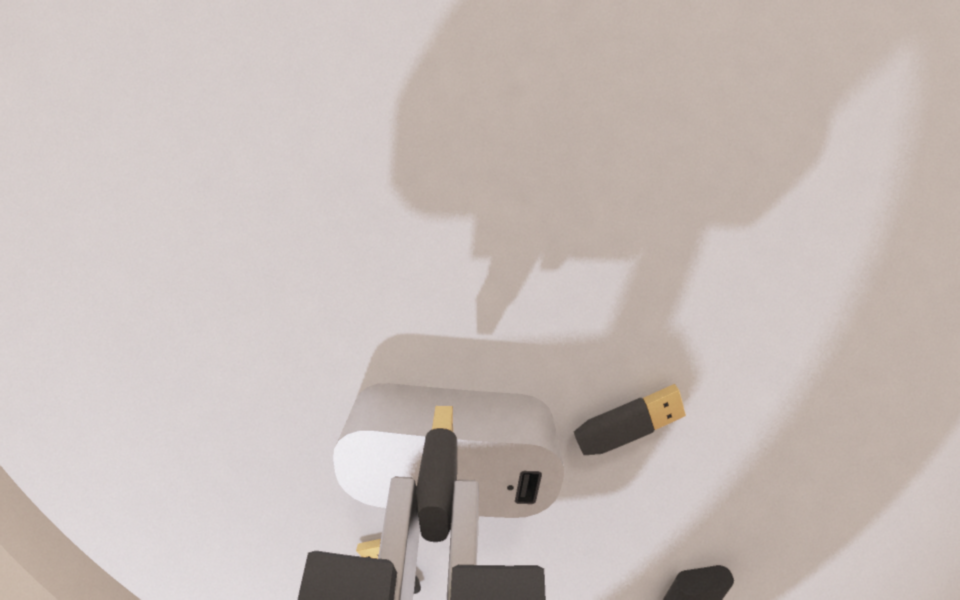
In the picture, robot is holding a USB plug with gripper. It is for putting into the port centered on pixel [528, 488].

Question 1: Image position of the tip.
[444, 425]
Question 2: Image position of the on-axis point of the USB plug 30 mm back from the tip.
[436, 500]
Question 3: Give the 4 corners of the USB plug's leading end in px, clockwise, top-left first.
[435, 405], [452, 405], [453, 444], [436, 443]
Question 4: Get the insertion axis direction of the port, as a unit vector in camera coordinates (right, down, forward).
[0.01, -0.36, 0.93]
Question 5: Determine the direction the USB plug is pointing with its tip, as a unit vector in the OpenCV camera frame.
[-0.01, -0.28, 0.96]
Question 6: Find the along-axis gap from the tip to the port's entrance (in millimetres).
1.6 mm
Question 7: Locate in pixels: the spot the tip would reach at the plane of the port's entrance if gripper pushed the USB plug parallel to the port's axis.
[445, 421]
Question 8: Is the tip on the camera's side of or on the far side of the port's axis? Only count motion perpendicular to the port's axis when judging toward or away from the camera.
camera's side
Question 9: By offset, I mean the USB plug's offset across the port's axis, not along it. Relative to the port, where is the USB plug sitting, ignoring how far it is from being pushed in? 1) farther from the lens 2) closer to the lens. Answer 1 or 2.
2
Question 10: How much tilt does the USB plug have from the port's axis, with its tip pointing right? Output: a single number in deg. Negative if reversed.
-1
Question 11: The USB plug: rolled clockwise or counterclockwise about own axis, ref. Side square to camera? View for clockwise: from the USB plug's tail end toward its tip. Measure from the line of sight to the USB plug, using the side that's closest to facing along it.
counterclockwise
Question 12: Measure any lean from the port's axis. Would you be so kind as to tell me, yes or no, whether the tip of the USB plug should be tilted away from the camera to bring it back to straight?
No
